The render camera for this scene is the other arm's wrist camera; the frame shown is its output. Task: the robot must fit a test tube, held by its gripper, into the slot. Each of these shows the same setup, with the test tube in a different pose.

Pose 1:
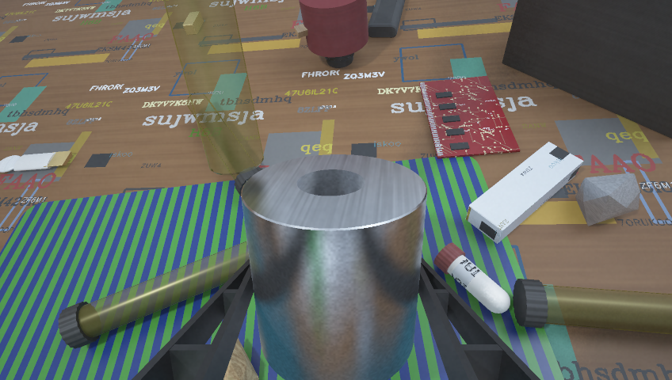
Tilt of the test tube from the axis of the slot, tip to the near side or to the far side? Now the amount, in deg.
3.2 deg to the far side
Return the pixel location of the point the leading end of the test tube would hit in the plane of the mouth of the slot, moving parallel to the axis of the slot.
x=238, y=174

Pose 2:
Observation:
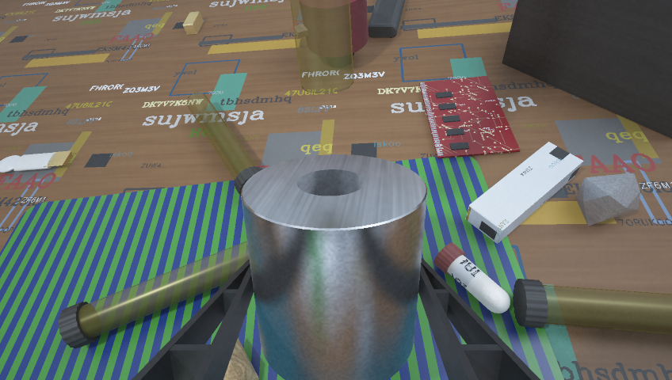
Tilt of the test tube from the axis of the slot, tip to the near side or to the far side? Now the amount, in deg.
8.1 deg to the far side
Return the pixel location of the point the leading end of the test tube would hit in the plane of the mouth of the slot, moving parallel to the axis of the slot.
x=329, y=160

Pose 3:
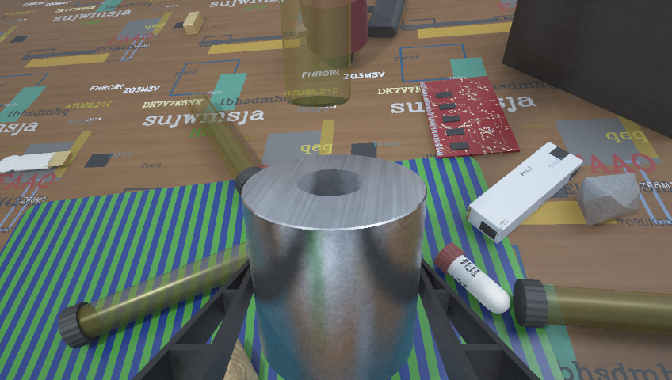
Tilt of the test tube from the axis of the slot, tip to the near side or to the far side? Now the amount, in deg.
0.0 deg
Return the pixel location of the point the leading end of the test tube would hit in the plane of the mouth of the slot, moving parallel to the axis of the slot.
x=321, y=187

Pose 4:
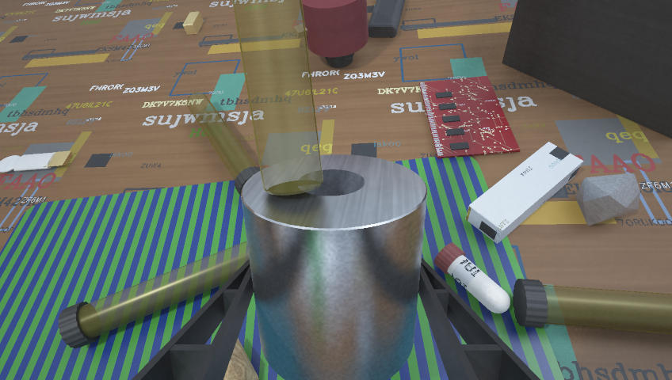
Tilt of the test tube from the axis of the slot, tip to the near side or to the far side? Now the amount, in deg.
8.7 deg to the near side
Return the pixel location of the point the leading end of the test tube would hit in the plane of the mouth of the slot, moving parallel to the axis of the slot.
x=294, y=191

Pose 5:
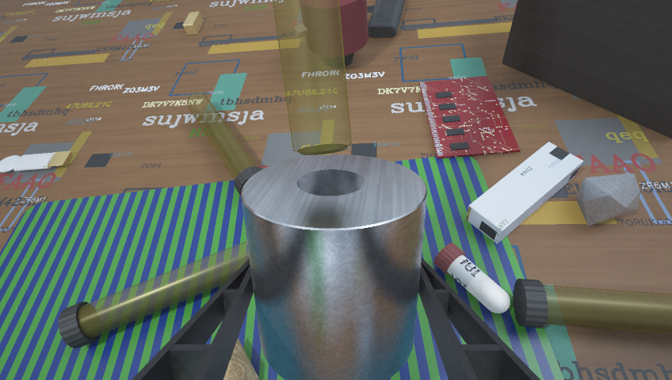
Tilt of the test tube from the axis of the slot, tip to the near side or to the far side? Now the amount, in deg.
7.2 deg to the near side
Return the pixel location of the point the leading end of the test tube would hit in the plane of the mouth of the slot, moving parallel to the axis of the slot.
x=323, y=183

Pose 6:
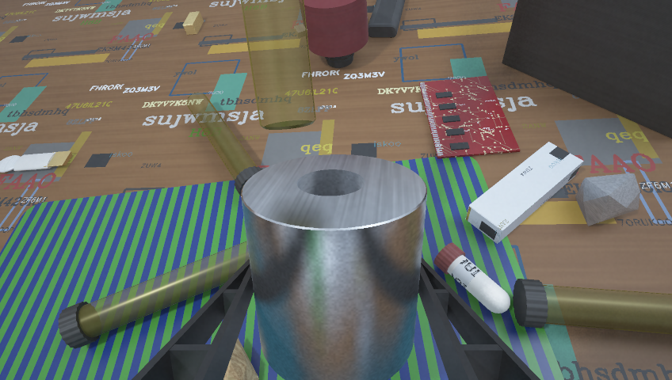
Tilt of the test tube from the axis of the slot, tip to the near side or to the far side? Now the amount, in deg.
4.8 deg to the near side
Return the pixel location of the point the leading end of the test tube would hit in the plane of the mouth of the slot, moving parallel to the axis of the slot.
x=291, y=173

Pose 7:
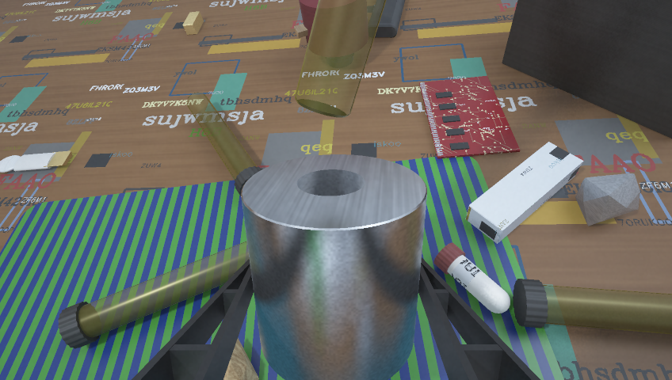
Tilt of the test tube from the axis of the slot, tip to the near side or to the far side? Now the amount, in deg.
0.9 deg to the far side
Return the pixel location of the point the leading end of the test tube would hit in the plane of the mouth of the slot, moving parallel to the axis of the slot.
x=324, y=174
